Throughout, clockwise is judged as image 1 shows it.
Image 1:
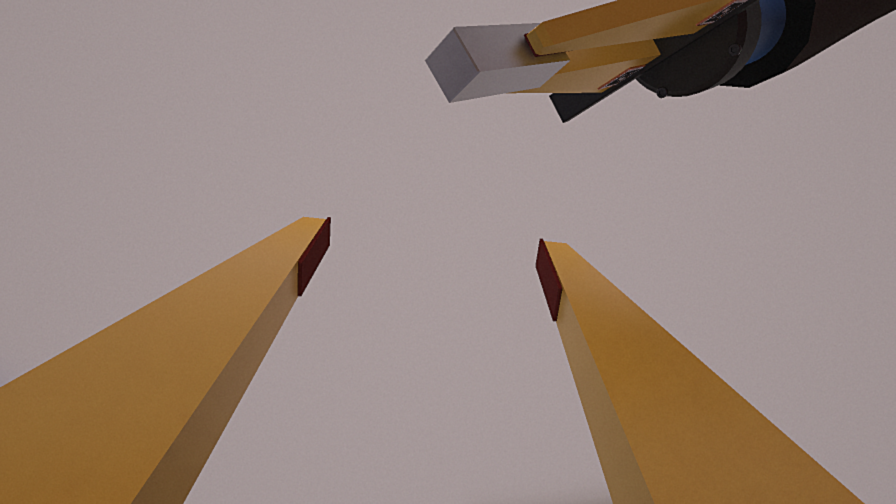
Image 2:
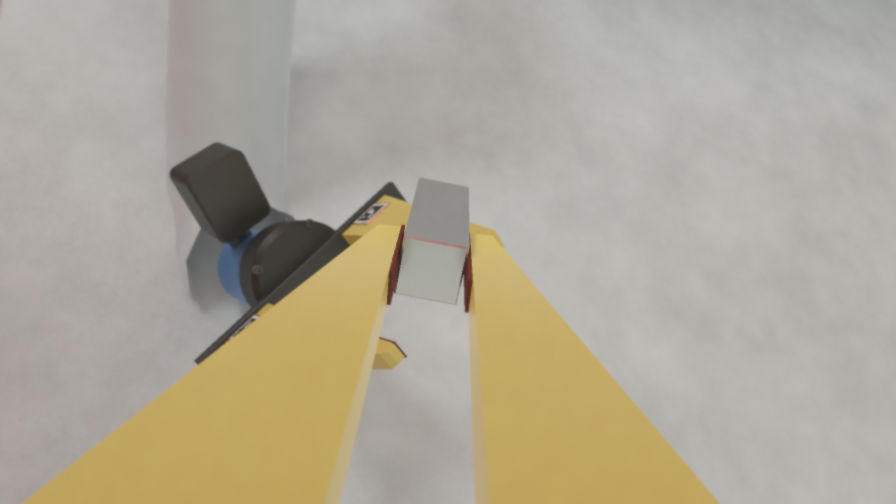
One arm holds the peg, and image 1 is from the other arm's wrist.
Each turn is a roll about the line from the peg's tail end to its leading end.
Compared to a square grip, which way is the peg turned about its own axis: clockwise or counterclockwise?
counterclockwise
